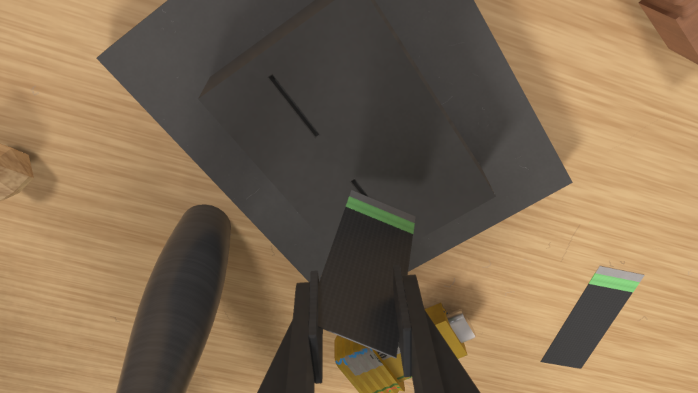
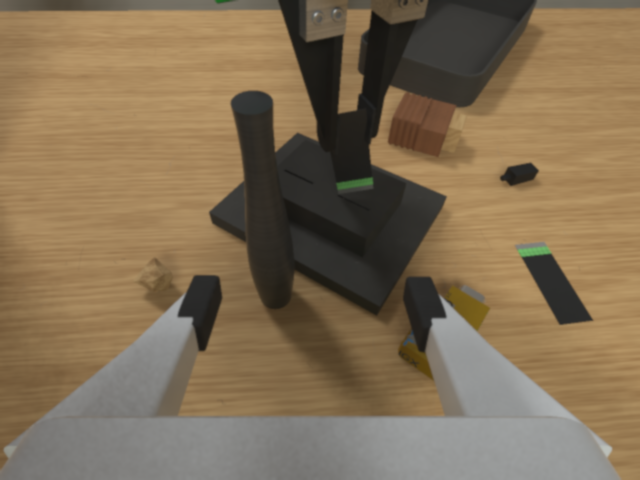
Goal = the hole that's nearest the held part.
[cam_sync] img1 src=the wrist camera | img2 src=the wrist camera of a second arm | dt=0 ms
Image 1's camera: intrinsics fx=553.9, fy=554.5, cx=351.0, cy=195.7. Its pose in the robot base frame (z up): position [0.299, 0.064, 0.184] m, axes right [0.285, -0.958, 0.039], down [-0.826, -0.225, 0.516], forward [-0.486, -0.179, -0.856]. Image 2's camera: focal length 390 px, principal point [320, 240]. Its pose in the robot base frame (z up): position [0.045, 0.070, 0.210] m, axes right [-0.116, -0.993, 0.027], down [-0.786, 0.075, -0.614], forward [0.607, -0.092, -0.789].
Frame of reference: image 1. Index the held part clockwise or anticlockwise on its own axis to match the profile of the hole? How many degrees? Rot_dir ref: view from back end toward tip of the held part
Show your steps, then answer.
Across its tip, its midline runs from [352, 191] to [414, 216]
Matched to the hole, that would run from [365, 177] to [400, 228]
So it's rolled about 35° anticlockwise
=> Clockwise, 35°
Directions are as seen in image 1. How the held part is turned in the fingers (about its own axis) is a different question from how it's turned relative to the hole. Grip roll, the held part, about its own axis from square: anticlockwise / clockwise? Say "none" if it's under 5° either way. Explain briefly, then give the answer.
Across its tip, its midline runs from [352, 191] to [414, 216]
Square in the fingers, that would run from [350, 202] to [416, 205]
So it's rolled about 24° clockwise
=> Clockwise
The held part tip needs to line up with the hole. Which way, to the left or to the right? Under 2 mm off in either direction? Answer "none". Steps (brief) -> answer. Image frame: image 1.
Tip at [383, 203], hole at [372, 205]
Gap along the axis ≈ 5.3 mm
Pushed straight in, it lands at [381, 195]
Its miss has a component of 11.0 px to the right
Scale that way ≈ 3.09 px/mm
Offset = 11.0 / 3.09 = 3.6 mm
=> Left
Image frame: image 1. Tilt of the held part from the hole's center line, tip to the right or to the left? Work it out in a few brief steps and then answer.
Tip at [383, 203]
50 mm back along its center line: [358, 309]
If it were straight, that would be at [401, 315]
The difference has a component of 42.4 px to the left
At about 4.21 px/mm, that's 42.4 / 4.21 = 10.1 mm
Its back end leans asin(10.1 / 50) = 12° that way, so its tip points to the right
=> Right
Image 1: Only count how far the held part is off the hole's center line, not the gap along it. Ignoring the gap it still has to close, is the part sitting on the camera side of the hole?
Yes
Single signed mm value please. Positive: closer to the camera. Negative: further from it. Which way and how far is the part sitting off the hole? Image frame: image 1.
3.3
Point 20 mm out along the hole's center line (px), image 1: [377, 241]
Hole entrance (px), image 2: [353, 202]
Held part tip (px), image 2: [355, 191]
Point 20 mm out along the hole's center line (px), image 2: [356, 178]
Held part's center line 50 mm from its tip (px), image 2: [346, 128]
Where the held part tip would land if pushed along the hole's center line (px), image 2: [355, 196]
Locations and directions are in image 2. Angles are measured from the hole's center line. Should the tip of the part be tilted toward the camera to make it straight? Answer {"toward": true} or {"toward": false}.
{"toward": true}
